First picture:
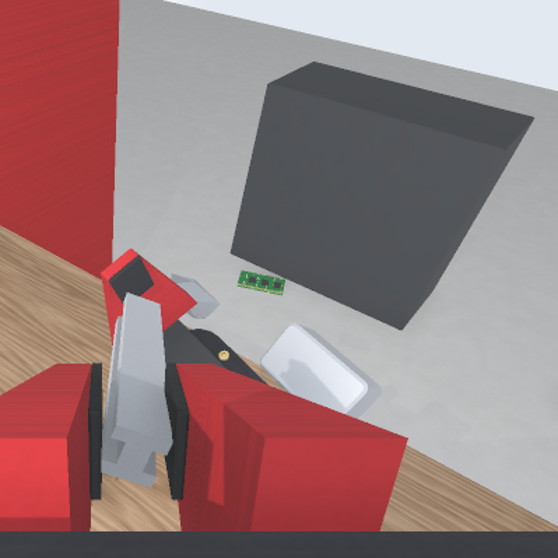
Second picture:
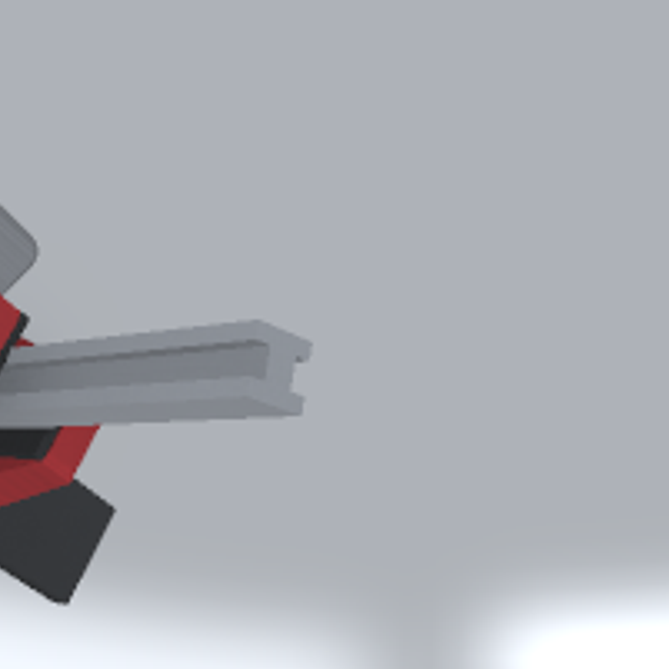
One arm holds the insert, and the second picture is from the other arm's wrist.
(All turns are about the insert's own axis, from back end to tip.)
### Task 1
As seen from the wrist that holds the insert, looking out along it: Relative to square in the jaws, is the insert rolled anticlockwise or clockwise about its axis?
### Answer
clockwise
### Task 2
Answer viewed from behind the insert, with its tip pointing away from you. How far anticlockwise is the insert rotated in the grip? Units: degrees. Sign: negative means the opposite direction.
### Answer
-18.9
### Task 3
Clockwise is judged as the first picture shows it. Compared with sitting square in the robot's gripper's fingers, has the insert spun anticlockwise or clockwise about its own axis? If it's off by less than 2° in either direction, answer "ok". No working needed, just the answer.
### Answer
clockwise
